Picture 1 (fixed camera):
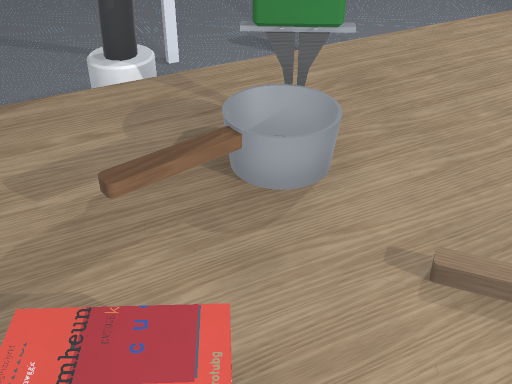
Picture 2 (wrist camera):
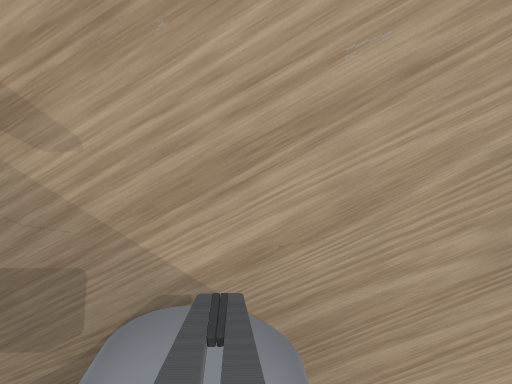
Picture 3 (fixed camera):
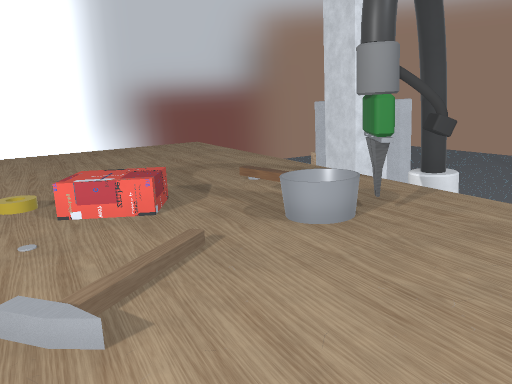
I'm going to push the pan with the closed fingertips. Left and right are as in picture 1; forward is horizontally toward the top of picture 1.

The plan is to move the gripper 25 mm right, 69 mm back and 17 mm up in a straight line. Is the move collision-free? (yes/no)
no
